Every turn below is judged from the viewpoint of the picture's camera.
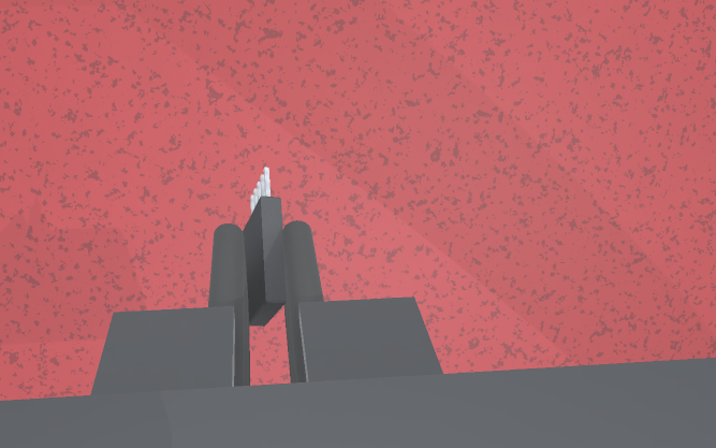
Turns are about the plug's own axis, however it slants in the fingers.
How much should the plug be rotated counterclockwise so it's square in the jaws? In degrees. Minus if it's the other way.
15.4

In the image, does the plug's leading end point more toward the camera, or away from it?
Away
